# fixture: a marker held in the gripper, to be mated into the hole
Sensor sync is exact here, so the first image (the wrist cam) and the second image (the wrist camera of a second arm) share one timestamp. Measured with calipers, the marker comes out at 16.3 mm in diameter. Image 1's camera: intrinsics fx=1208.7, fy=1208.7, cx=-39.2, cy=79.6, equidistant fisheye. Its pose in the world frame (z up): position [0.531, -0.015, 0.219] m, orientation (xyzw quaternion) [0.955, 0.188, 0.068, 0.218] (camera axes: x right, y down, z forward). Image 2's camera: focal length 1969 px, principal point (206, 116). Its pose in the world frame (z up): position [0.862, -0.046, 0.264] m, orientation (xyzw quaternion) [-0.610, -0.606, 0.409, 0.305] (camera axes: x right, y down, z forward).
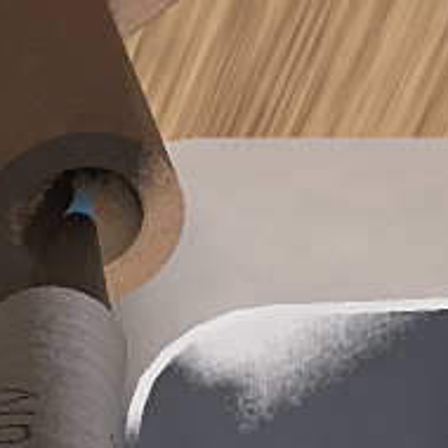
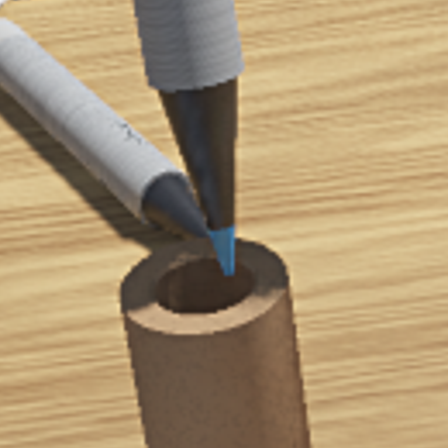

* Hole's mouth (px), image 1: (82, 223)
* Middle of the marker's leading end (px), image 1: (83, 195)
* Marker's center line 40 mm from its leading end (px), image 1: (48, 375)
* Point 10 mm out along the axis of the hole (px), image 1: (92, 265)
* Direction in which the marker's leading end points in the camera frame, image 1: [0.18, -0.40, 0.90]
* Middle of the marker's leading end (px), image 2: (229, 273)
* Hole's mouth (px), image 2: (203, 283)
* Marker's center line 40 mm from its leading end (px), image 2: (190, 46)
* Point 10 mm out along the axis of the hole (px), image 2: (195, 233)
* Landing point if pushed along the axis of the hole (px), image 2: (229, 275)
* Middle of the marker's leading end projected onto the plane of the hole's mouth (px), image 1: (83, 194)

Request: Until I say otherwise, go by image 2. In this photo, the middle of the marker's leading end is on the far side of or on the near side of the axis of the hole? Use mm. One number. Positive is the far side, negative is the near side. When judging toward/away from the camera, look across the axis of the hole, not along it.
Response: +1.3

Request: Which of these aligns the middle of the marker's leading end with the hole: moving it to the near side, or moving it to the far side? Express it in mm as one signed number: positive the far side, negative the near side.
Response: -1.3

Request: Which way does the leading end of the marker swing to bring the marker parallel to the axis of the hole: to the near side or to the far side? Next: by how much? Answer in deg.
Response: Far side, 13 degrees

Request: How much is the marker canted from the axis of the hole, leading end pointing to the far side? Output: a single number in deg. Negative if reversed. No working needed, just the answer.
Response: -13
